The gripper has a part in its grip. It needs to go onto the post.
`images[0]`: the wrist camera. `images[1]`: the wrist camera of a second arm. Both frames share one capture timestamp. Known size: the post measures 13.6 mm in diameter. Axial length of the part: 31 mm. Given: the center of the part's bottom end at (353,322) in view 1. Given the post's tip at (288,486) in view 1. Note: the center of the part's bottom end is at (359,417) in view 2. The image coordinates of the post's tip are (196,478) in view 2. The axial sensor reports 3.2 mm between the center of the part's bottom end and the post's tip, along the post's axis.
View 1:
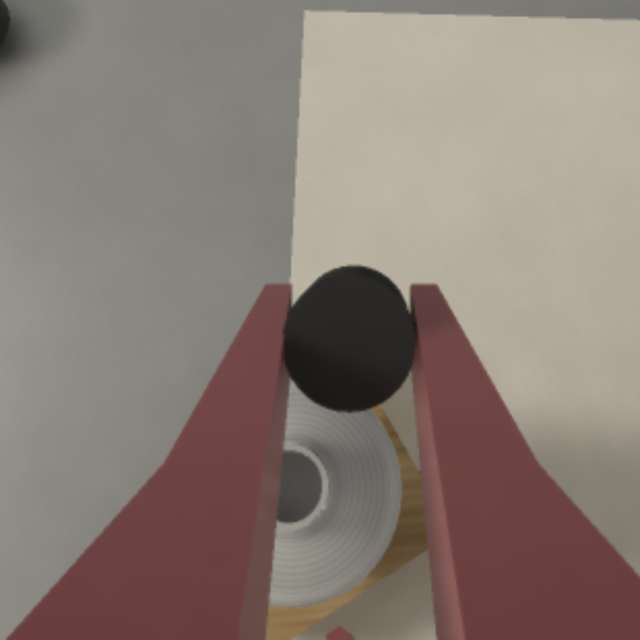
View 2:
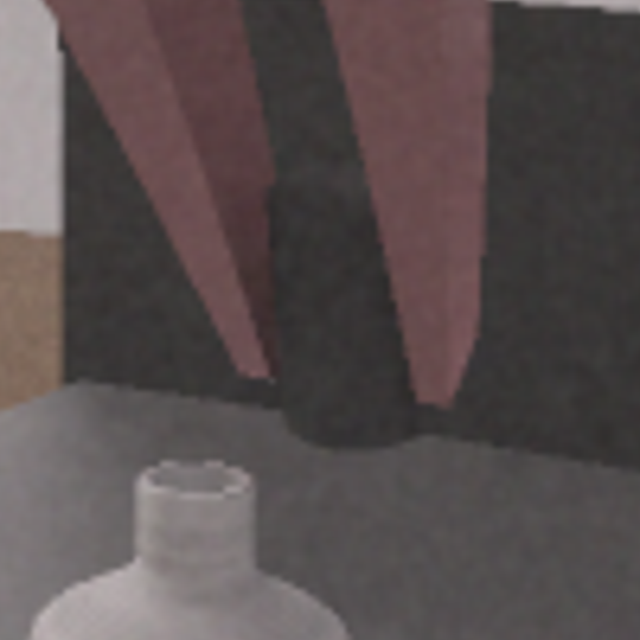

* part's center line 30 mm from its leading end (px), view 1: (348,342)
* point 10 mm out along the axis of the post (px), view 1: (284,485)
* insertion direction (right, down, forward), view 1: [0.00, 0.38, 0.92]
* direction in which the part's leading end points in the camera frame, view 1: [0.02, 0.15, 0.99]
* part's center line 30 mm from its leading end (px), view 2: (345,192)
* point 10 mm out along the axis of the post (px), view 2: (198,395)
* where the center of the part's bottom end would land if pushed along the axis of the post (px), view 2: (358,441)
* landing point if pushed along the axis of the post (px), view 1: (353,325)
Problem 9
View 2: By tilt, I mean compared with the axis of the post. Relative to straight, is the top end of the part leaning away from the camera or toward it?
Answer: It leans 12 degrees toward the camera.
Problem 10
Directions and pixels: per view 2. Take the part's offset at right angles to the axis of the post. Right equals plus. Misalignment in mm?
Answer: 19.5 mm
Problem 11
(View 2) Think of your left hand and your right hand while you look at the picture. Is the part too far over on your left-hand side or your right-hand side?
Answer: It's too far over on the right-hand side.
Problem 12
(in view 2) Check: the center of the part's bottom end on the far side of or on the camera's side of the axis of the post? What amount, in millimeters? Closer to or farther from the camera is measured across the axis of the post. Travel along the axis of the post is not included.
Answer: far side, 20.1 mm
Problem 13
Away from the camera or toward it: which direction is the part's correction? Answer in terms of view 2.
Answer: Toward the camera.
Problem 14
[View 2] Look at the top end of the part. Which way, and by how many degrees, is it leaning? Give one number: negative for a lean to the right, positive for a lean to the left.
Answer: +6°
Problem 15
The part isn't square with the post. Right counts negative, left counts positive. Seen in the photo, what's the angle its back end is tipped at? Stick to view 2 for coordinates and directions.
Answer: 6°
